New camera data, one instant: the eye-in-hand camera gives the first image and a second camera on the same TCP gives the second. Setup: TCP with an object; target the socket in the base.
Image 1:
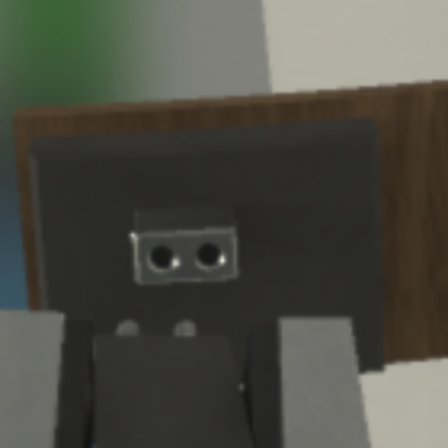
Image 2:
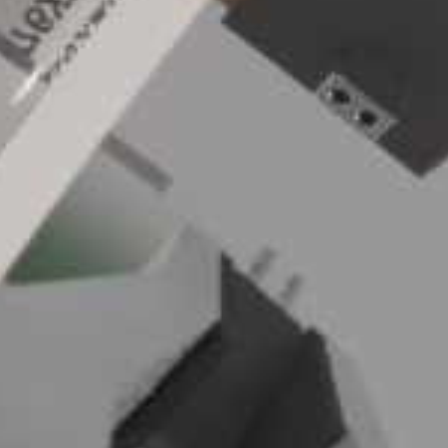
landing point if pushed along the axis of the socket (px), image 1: [159, 227]
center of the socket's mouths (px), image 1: [185, 257]
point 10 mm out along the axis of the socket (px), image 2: [330, 150]
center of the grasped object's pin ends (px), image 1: [157, 331]
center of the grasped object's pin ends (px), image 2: [283, 266]
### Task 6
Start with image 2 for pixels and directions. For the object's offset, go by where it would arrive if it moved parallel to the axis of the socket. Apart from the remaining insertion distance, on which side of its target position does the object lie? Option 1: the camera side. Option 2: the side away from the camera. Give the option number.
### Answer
2
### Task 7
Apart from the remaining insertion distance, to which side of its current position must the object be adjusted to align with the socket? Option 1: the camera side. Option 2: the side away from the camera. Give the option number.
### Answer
1
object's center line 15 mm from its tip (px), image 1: [164, 402]
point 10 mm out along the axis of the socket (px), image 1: [186, 291]
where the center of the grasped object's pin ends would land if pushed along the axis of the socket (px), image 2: [353, 134]
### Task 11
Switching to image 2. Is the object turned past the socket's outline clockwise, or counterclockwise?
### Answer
clockwise
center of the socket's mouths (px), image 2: [353, 109]
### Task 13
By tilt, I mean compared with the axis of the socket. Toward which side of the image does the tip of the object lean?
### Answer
Right
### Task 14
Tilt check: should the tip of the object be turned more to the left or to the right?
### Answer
left
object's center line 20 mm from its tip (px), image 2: [214, 377]
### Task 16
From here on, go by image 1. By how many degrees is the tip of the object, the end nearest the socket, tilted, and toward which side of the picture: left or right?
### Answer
3° to the left
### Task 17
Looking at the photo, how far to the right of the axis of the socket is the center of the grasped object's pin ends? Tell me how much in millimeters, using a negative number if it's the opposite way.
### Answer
-3
